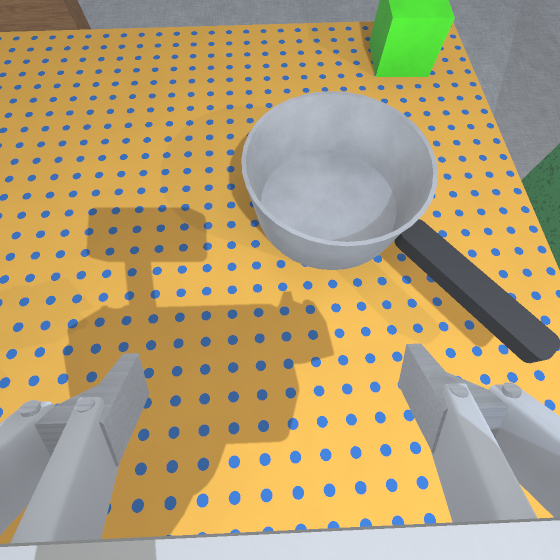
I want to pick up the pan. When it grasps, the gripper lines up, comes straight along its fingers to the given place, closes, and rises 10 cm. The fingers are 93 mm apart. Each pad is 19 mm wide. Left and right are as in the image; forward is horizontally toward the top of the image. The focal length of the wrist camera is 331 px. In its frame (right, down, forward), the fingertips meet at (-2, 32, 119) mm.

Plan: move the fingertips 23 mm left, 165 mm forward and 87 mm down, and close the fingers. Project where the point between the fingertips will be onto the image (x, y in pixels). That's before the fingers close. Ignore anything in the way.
(246, 170)

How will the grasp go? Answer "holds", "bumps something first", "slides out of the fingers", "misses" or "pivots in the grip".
pivots in the grip
